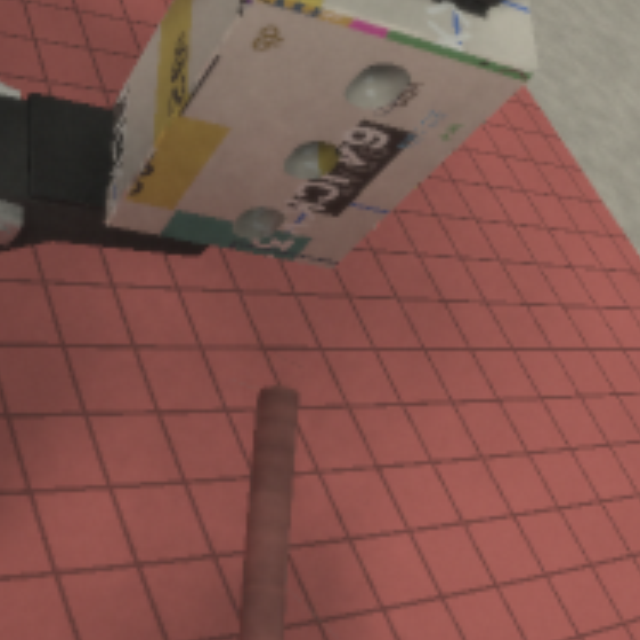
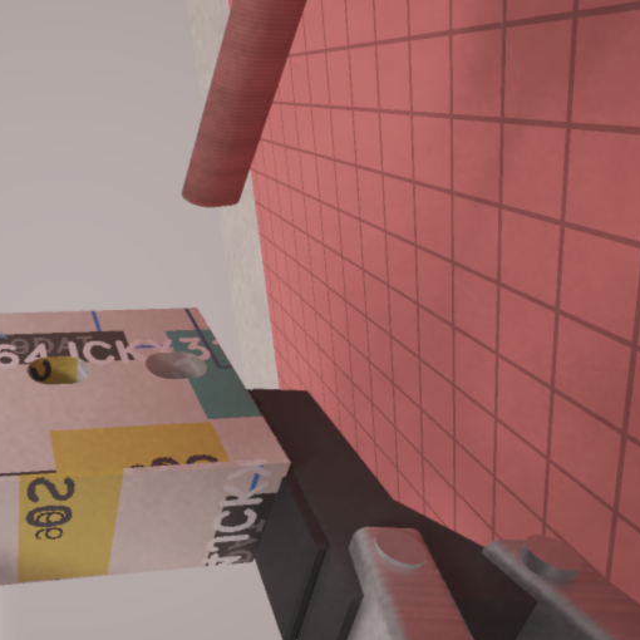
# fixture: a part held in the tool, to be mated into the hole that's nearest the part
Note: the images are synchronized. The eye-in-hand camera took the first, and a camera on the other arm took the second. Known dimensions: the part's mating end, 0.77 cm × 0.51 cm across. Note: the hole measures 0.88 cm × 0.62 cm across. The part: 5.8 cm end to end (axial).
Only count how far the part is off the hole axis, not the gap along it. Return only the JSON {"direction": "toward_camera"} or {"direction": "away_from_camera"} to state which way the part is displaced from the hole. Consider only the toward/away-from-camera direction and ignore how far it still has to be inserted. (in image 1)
{"direction": "away_from_camera"}
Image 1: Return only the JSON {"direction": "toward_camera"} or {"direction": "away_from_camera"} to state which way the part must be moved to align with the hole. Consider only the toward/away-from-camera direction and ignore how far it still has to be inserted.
{"direction": "toward_camera"}
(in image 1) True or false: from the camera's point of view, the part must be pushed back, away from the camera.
False
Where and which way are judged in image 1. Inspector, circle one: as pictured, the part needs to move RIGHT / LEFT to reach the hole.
Left
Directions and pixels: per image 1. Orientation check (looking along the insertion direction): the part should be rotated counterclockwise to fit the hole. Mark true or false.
False
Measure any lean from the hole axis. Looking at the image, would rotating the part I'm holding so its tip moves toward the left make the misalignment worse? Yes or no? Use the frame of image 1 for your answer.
No
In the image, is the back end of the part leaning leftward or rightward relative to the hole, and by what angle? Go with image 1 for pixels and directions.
Leftward, 7°
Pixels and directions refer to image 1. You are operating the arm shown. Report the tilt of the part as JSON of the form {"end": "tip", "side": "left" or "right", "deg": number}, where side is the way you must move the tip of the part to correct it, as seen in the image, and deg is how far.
{"end": "tip", "side": "left", "deg": 7}
